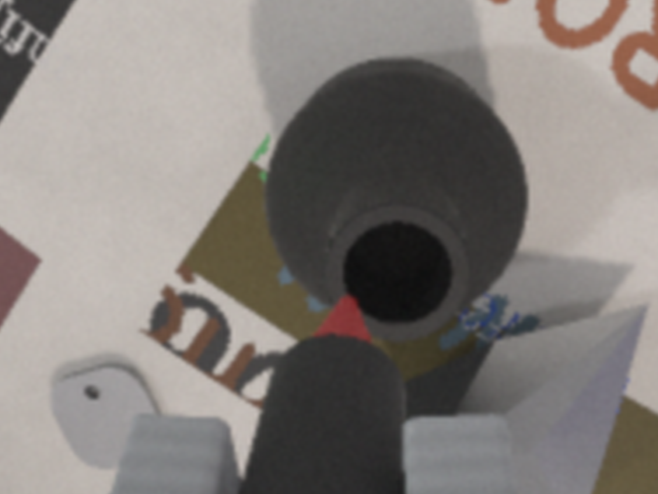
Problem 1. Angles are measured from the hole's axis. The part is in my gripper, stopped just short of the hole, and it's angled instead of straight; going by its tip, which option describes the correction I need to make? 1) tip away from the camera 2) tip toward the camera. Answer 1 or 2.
1
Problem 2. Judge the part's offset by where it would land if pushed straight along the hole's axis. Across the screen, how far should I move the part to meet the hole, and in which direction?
5.9 mm to the right
